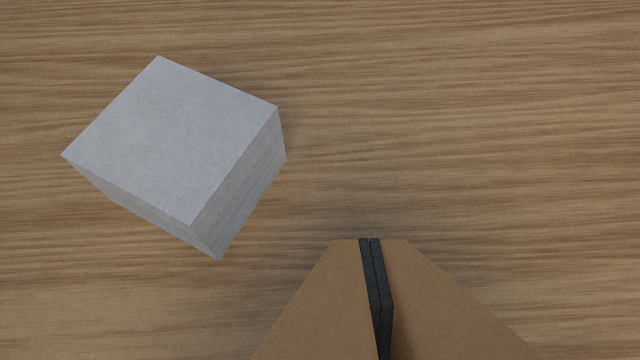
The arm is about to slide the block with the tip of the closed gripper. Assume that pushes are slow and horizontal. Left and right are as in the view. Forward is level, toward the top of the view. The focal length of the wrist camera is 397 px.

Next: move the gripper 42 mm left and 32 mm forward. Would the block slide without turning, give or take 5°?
Yes.
